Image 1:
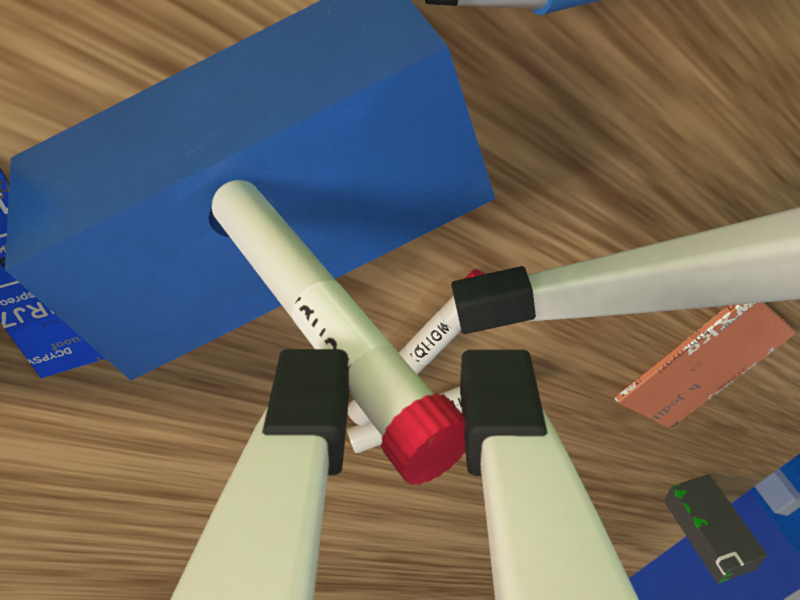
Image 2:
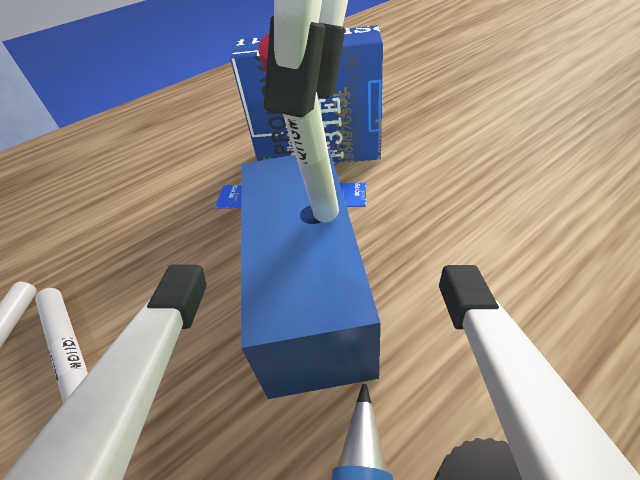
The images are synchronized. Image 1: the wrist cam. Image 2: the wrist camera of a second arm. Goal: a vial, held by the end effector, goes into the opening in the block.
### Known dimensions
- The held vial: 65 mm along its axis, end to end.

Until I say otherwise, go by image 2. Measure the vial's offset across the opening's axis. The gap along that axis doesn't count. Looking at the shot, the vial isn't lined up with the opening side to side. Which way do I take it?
Left
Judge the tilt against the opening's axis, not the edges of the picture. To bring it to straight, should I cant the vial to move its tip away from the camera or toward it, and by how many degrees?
Tip toward the camera, 14°
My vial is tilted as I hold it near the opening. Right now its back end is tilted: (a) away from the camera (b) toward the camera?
b
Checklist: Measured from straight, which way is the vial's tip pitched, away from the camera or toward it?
The tip is pitched 14° away from the camera.
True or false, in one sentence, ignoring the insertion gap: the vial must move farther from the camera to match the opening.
True, it must move farther from the camera.
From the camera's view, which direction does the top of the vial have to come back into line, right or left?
Right
